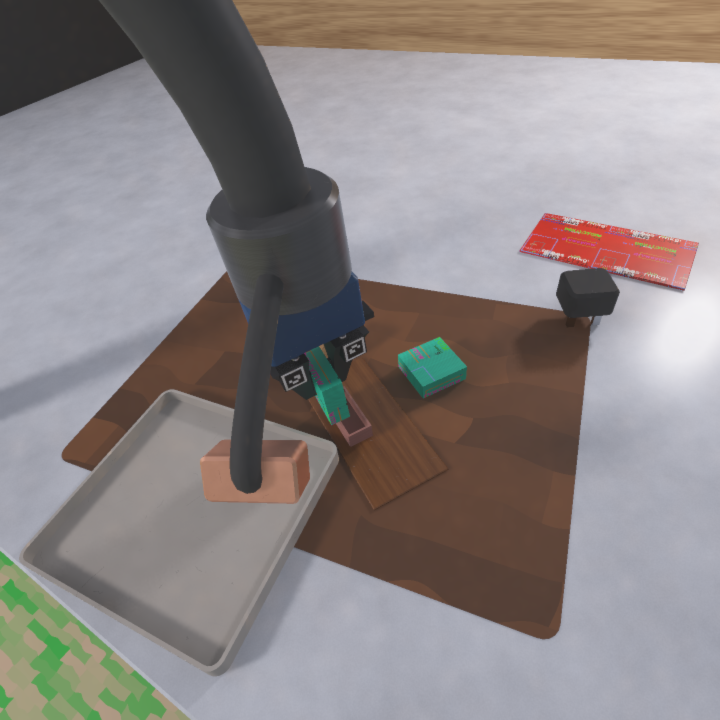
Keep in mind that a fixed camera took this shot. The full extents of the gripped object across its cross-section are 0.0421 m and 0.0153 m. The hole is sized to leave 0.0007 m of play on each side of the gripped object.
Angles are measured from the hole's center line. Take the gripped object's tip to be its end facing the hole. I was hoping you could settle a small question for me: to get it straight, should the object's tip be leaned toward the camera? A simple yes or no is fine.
Yes
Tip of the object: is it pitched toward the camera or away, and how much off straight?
Away, 3°
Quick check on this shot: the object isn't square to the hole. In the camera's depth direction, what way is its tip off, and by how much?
Away from the camera, 3°
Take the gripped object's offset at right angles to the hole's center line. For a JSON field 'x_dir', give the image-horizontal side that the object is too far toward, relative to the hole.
left
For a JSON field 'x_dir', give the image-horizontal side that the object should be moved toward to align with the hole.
right
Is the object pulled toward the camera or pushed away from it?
pushed
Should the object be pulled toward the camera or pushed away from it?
pulled
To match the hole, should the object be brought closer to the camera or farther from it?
Closer
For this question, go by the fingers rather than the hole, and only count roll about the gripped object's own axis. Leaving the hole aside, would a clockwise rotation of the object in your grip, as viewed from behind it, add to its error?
Yes
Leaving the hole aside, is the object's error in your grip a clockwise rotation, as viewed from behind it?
Yes
